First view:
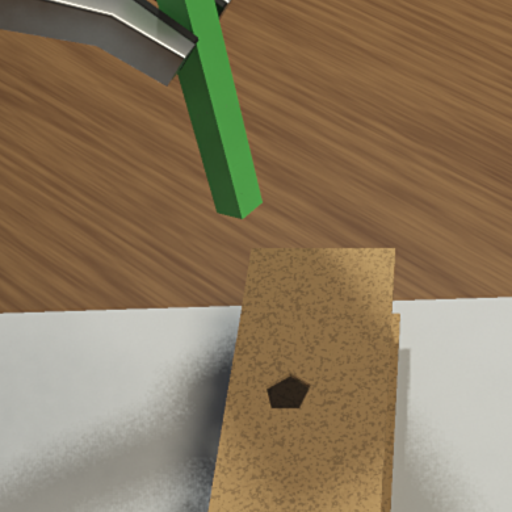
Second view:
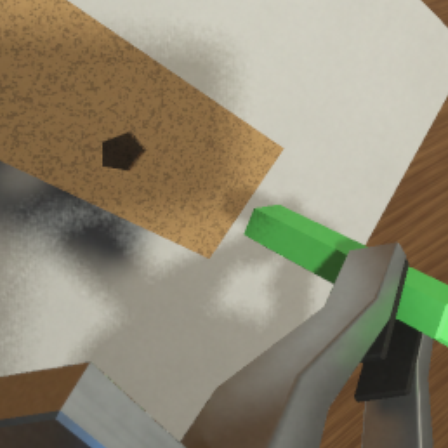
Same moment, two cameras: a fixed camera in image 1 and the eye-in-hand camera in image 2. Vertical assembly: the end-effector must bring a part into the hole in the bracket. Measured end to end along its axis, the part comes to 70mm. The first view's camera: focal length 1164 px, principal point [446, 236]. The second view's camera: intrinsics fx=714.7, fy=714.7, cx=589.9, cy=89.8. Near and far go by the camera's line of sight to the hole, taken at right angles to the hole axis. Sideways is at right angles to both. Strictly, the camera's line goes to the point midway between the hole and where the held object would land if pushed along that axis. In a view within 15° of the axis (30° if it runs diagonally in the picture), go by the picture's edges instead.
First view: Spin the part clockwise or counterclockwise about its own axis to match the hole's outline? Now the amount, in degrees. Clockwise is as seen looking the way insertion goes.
counterclockwise, 20 degrees
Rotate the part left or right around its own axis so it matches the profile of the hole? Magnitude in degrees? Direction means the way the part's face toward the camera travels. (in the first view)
right, 20 degrees
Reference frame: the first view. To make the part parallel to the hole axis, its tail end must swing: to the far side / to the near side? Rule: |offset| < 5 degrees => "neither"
neither
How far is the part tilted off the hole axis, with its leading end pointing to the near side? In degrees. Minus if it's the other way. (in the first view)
1
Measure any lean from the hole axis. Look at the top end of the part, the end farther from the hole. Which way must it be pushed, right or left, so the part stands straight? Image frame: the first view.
Right
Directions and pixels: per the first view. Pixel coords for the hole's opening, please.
[286, 391]
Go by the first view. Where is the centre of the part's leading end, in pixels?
[239, 204]
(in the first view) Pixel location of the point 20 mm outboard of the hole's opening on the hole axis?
[278, 350]
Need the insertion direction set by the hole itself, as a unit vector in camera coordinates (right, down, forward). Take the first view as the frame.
[0.02, 0.66, 0.75]
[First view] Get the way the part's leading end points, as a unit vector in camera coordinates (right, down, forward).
[0.05, 0.67, 0.74]
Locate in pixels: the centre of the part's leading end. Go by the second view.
[263, 223]
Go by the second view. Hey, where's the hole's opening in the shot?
[122, 152]
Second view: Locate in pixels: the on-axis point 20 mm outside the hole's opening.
[153, 166]
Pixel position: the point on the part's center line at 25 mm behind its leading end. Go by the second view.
[322, 253]
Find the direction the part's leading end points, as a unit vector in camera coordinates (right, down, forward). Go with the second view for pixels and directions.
[-0.81, -0.18, 0.56]
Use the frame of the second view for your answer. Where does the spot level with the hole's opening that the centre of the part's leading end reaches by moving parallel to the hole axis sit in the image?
[119, 158]
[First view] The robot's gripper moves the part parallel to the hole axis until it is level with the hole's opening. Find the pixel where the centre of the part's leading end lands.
[280, 392]
